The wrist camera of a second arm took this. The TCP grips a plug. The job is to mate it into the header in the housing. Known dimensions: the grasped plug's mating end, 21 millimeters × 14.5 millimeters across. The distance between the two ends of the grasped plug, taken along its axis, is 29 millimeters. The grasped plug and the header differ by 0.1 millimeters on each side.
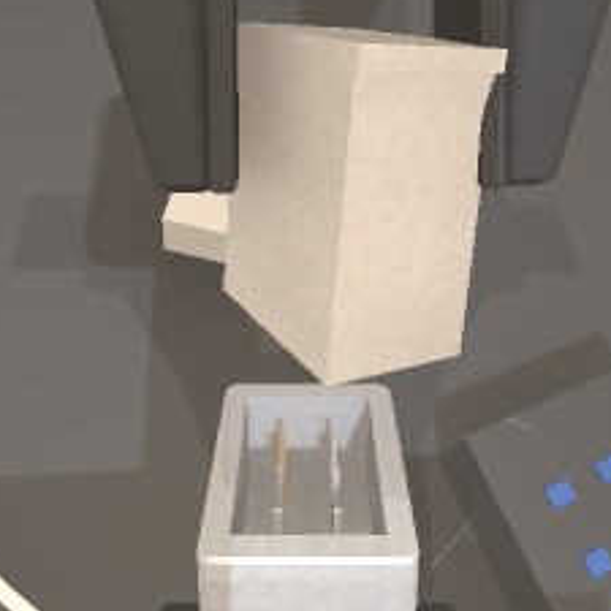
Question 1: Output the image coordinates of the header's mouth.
(308, 456)

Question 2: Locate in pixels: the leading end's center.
(332, 322)

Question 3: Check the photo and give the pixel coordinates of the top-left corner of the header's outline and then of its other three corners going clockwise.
(247, 396), (368, 396), (386, 535), (229, 535)

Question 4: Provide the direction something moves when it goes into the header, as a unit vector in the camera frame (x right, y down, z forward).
[0.00, 0.96, 0.27]

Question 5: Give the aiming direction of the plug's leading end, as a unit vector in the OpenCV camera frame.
[-0.08, 0.98, 0.19]

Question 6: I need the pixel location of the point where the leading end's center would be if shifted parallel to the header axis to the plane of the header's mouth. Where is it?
(331, 465)

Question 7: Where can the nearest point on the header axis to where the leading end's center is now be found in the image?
(308, 315)

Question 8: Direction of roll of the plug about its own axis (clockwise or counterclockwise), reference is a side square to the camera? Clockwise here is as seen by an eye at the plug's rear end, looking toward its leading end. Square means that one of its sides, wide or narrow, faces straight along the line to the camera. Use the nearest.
counterclockwise

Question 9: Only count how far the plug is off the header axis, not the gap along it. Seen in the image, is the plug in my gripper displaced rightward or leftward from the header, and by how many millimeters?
Rightward, 2.5 mm

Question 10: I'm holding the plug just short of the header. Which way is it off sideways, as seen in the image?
Right.

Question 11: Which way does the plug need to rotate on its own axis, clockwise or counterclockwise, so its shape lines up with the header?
clockwise

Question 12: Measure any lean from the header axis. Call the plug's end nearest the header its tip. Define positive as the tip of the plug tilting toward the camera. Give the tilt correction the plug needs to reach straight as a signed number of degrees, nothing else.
-5

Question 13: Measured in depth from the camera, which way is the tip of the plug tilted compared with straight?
Toward the camera

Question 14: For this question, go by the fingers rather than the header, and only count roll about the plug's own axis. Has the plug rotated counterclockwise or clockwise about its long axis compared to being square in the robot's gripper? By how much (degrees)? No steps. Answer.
counterclockwise, 26°

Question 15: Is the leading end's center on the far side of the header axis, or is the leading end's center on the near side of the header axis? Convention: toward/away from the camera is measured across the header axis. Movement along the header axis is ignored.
near side
